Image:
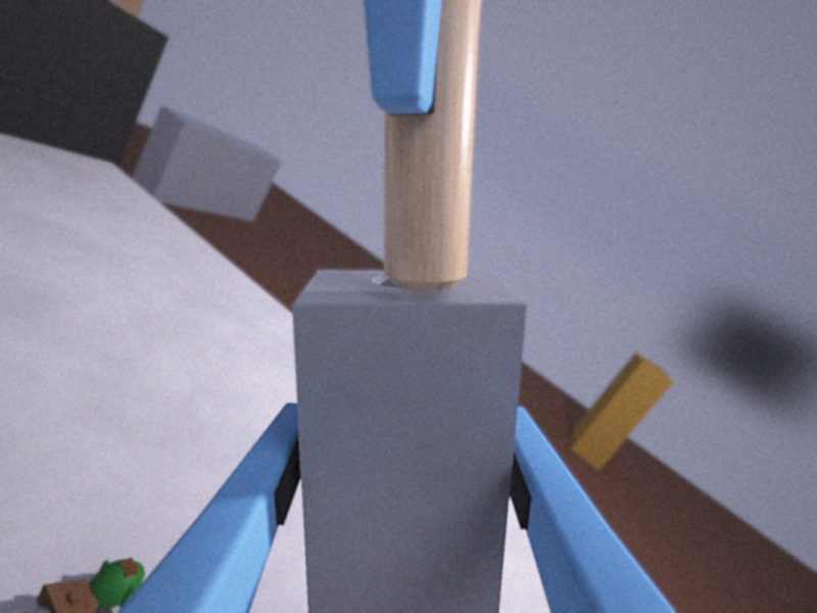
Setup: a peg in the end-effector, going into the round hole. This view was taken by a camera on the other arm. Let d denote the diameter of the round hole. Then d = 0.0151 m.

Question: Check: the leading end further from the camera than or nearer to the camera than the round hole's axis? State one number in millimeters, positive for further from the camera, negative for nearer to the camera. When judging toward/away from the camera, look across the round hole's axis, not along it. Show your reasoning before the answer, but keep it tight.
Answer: Leading end at (424, 284), round hole at (407, 280)
Gap along the axis ≈ 1.9 mm
Pushed straight in, it lands at (424, 295)
Its miss has a component of 14.7 px nearer to the camera
Scale that way ≈ 1.09 px/mm
Offset = 14.7 / 1.09 = 13.5 mm
Final answer: -13.5
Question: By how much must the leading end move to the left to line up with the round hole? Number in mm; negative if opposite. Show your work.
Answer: Leading end at (424, 284), round hole at (407, 280)
Gap along the axis ≈ 1.9 mm
Pushed straight in, it lands at (424, 295)
Its miss has a component of 16.6 px to the right
Scale that way ≈ 5.13 px/mm
Offset = 16.6 / 5.13 = 3.2 mm
Final answer: 3.2
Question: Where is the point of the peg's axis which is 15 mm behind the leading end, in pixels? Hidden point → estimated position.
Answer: (426, 198)
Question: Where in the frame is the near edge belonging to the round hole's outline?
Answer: (406, 287)
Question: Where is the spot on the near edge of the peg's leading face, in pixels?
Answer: (424, 291)
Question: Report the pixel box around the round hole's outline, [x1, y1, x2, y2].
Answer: [372, 273, 443, 287]
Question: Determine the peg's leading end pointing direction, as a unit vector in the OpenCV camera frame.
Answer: [-0.02, 0.97, 0.26]
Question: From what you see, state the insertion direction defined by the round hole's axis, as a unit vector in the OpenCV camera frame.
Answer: [-0.02, 0.97, 0.26]
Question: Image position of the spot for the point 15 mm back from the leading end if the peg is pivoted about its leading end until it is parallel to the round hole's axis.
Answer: (426, 198)
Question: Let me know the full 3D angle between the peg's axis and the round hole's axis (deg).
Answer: 0
